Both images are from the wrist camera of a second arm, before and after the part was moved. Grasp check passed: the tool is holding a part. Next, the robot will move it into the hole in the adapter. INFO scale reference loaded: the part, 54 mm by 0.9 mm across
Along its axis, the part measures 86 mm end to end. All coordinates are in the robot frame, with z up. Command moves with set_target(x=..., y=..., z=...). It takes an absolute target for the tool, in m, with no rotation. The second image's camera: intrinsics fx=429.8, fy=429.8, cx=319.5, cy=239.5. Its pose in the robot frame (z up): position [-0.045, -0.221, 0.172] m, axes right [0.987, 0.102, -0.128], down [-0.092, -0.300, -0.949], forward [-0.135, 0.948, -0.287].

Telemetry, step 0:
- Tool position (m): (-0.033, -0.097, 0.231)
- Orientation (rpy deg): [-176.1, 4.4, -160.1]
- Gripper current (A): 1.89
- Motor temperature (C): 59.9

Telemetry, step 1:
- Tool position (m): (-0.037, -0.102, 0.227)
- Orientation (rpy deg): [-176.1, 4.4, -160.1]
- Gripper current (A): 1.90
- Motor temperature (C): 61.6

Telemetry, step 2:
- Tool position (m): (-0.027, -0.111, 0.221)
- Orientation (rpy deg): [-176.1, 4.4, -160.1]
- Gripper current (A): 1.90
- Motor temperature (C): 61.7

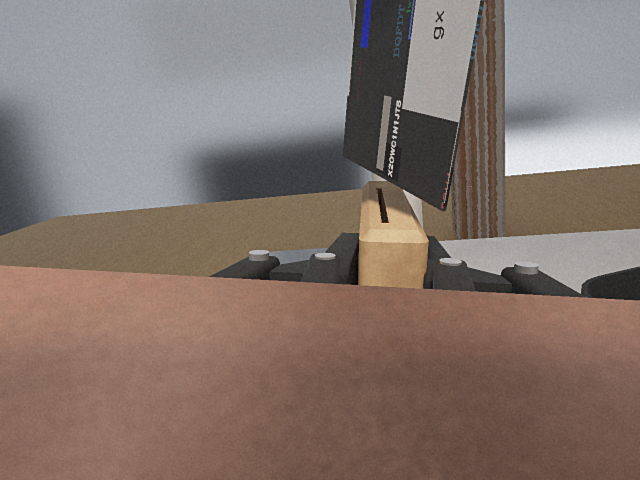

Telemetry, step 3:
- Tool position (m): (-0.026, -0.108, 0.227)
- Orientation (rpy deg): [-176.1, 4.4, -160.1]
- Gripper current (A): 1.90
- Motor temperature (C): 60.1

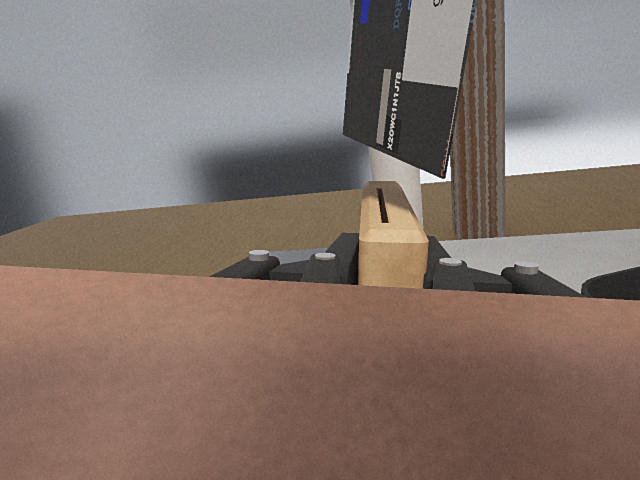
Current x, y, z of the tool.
(-0.026, -0.108, 0.227)

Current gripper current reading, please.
1.90 A

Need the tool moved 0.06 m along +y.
set_target(x=-0.026, y=-0.048, z=0.227)
